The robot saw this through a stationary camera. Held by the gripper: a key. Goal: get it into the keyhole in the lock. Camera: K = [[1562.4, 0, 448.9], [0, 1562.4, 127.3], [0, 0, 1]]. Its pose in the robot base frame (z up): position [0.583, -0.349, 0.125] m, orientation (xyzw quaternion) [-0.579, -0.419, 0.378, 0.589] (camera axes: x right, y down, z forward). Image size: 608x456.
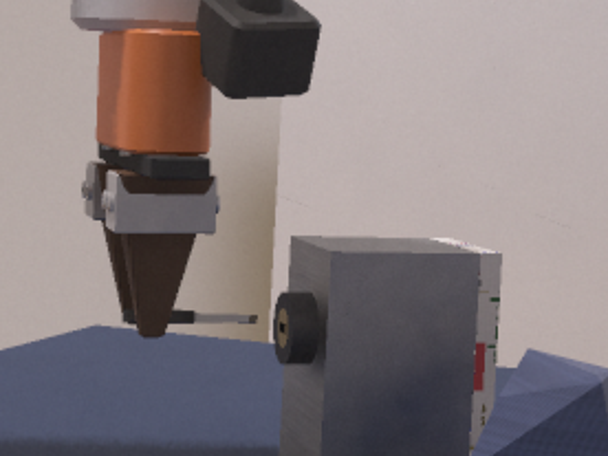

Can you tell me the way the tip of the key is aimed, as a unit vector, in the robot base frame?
[0.02, 1.00, -0.02]

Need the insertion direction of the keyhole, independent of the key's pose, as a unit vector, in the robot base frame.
[0.00, 1.00, 0.00]

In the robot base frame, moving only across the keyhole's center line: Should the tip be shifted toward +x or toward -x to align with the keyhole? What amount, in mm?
Hard to tell from this view: probably between 4.0 mm -x and 6.0 mm +x. A closer look or another angle would help.

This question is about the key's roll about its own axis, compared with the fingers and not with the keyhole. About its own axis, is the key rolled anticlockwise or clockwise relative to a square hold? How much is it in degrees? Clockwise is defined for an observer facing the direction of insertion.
Hard to tell from this view: somewhere between 17 degrees clockwise and 34 degrees anticlockwise. I'd look again from closer, or from another side.

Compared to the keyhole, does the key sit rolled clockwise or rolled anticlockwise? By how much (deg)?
Can't tell exactly from this view: probably between 28 degrees clockwise and 23 degrees anticlockwise. I'd look again from closer, or from another side.

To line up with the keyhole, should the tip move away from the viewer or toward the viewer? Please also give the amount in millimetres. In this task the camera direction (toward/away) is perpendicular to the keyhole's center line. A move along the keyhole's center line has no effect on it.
Hard to tell from this view: somewhere between 13.0 mm toward and 2.0 mm toward. A closer look or another angle would help.

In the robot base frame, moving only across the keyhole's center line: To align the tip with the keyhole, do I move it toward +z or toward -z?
-z

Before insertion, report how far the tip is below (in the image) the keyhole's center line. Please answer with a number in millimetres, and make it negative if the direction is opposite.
-2.7

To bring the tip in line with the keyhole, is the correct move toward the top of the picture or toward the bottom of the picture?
Down

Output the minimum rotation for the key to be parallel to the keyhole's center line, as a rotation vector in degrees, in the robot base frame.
[1, 0, 1]

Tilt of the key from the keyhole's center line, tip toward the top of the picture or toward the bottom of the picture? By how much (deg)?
Down, 2 degrees

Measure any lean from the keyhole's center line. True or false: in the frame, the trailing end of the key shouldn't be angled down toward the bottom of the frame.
False

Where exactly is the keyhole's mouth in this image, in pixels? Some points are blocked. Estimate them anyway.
[282, 328]

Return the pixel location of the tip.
[256, 319]

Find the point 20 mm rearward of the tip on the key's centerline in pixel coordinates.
[193, 317]

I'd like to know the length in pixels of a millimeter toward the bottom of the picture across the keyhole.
3.2

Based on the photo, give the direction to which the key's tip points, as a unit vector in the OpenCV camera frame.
[0.94, 0.07, 0.34]

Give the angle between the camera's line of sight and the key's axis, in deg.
76 degrees

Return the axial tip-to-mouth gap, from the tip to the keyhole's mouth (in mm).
7.5 mm

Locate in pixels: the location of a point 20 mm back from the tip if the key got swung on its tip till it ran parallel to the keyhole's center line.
[193, 319]

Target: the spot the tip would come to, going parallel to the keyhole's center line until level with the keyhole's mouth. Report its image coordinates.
[279, 319]
